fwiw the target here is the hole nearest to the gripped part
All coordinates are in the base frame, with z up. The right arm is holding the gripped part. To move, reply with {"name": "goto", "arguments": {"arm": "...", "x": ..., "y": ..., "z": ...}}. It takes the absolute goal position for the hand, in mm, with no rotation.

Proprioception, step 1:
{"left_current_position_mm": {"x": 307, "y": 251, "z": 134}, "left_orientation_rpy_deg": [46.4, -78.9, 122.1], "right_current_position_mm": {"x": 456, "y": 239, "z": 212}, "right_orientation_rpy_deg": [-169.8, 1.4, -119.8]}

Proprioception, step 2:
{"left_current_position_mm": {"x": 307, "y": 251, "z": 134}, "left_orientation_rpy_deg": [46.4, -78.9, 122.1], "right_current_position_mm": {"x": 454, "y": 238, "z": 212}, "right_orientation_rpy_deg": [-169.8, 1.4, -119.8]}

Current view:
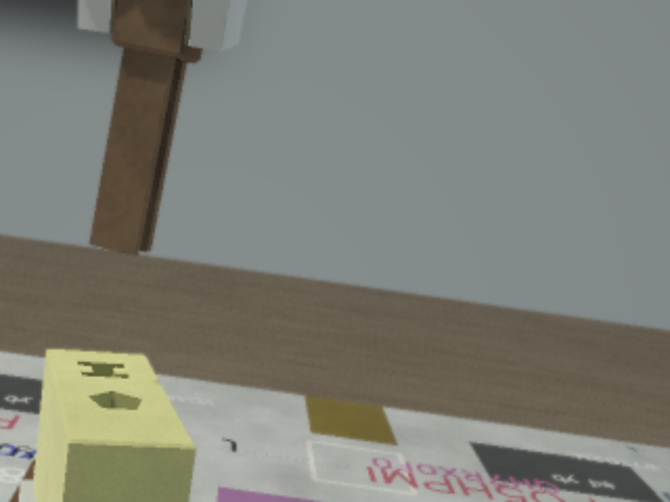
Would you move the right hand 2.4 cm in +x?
{"name": "goto", "arguments": {"arm": "right", "x": 478, "y": 238, "z": 212}}
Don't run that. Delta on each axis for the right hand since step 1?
{"x": -2, "y": -1, "z": 0}
